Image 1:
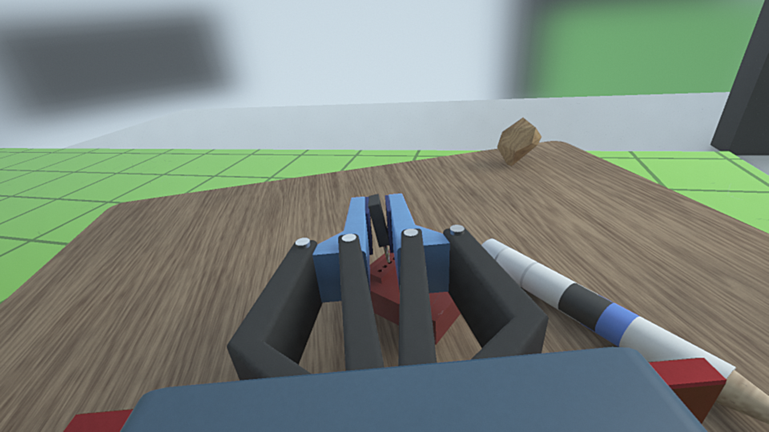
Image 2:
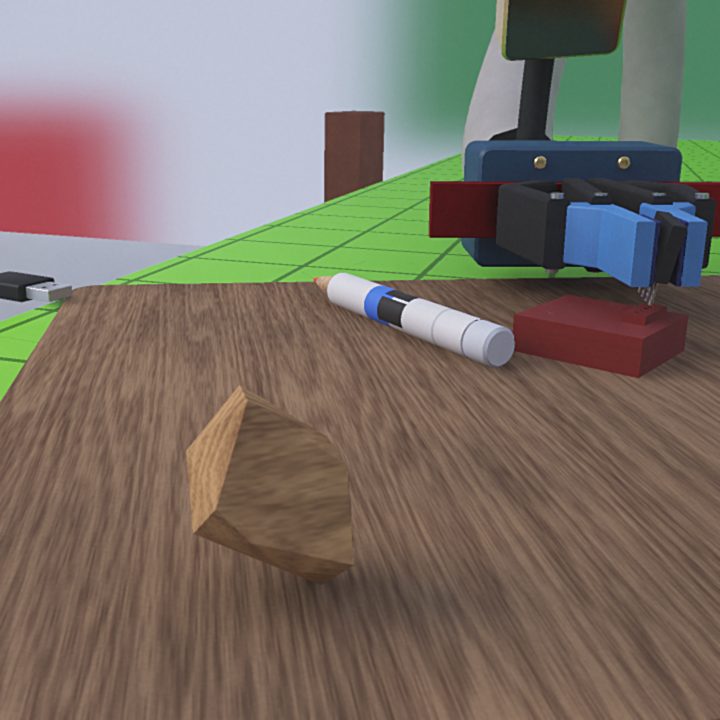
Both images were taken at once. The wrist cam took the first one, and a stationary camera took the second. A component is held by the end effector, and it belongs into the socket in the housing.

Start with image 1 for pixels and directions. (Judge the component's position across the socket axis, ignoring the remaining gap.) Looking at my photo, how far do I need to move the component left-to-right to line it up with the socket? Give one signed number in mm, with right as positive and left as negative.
-1 mm
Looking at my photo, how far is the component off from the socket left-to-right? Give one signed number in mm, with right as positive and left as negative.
+1 mm
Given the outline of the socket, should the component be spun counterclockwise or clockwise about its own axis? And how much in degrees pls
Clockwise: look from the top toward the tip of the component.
clockwise, 41°
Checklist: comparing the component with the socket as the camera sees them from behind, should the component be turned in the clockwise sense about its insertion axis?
Yes
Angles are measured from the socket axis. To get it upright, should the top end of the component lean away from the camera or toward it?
toward
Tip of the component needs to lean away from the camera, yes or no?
Yes
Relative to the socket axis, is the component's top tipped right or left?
left
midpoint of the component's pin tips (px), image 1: (388, 256)
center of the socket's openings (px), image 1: (387, 264)
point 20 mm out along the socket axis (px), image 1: (383, 225)
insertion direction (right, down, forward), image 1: [0.08, 0.87, 0.49]
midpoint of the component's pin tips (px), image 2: (644, 298)
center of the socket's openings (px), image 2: (644, 309)
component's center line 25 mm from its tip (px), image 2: (670, 223)
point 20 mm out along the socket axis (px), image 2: (652, 247)
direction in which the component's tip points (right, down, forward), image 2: [-0.17, 0.89, 0.43]
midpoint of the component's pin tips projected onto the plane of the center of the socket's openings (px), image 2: (643, 309)
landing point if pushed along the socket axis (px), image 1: (388, 263)
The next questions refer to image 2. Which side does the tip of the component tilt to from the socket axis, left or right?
left
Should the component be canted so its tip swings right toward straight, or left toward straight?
Right
